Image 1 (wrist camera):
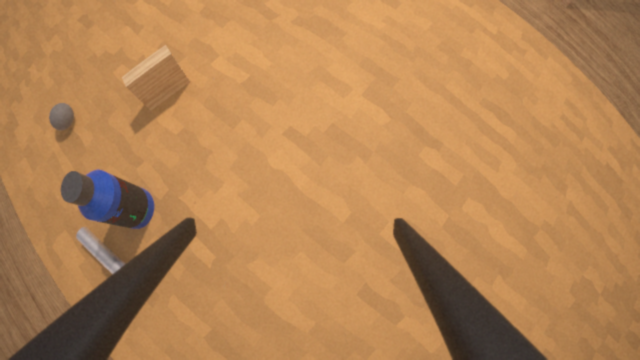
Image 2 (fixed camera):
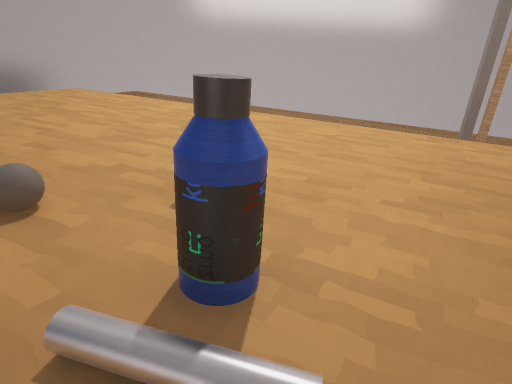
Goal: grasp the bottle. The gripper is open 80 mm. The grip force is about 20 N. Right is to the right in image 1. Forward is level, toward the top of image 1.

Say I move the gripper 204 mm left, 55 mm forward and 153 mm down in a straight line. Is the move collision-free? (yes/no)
no
